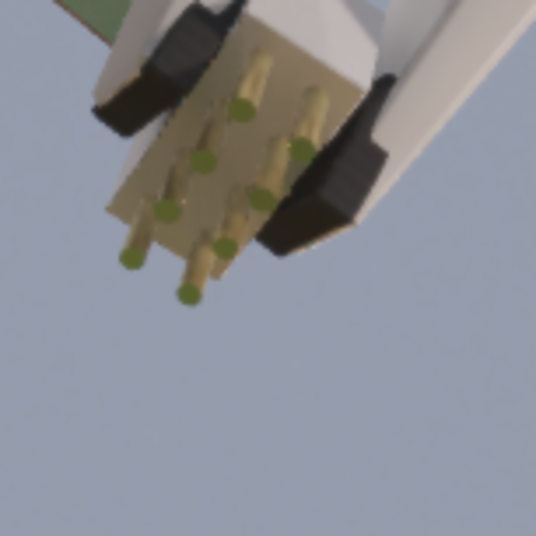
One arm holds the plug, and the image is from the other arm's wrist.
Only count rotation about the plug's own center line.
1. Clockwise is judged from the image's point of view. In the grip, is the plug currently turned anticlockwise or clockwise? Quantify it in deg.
anticlockwise, 5 degrees
